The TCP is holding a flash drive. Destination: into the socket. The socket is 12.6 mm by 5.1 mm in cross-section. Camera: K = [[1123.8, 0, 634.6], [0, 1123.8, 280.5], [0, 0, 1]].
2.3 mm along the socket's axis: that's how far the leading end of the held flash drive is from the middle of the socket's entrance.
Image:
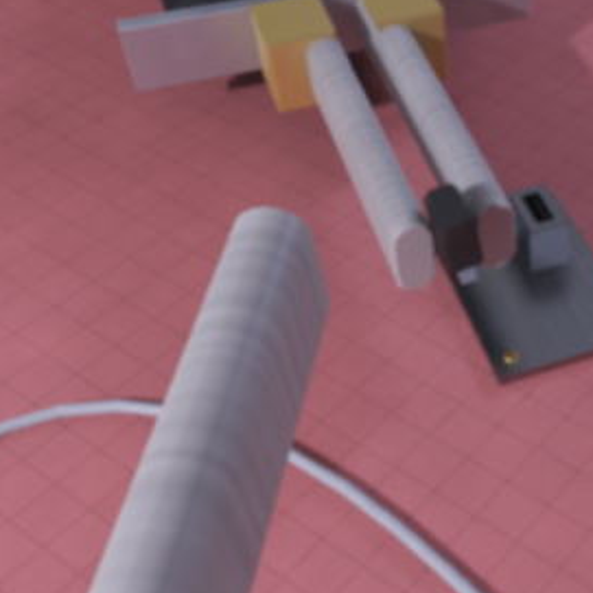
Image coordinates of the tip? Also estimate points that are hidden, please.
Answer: (462, 264)

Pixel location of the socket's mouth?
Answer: (537, 207)

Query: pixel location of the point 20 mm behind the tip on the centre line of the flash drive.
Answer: (453, 229)

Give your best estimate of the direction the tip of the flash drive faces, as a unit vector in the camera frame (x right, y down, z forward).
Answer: [-0.03, 0.43, 0.90]

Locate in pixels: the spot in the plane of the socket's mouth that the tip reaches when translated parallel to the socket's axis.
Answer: (462, 270)

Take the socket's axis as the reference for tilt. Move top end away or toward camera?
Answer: away

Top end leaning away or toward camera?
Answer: toward

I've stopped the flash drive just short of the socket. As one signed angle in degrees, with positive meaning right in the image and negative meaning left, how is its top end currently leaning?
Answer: -3°

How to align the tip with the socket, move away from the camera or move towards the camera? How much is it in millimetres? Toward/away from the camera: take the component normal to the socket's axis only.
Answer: 25.1 mm away

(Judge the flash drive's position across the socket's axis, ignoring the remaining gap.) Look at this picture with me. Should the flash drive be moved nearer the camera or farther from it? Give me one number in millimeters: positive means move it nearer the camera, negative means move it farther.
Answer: -25.1 mm

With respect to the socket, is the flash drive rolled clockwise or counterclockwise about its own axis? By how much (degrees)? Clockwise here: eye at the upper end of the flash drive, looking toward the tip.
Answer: 0°

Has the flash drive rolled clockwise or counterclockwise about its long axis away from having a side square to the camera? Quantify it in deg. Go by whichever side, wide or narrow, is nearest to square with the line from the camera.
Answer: 8° counterclockwise

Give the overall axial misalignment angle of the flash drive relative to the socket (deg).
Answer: 21
